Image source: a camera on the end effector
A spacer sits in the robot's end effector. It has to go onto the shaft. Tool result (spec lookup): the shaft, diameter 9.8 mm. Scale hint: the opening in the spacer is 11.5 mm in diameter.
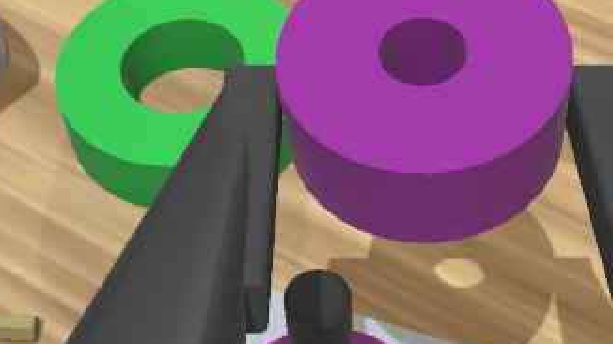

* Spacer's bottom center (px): (424, 126)
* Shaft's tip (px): (317, 294)
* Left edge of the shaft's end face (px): (291, 294)
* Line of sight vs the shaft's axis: 31 degrees
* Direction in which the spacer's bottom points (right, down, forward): [0.07, 0.60, 0.79]
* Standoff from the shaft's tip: 0.019 m
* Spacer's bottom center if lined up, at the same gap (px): (312, 220)
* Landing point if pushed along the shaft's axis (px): (420, 203)
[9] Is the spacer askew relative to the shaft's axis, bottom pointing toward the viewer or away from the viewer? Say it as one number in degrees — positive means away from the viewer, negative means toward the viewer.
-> 2
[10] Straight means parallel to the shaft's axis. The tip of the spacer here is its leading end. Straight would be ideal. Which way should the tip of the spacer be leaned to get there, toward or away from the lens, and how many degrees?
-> Toward the lens, 2°
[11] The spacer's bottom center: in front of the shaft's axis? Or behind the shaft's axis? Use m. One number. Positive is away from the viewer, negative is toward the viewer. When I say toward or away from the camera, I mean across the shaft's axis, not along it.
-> 0.016
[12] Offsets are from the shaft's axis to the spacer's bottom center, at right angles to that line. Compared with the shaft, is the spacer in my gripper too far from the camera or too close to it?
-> It's too far from the camera.
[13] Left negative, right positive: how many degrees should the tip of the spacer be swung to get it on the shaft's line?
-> -3°
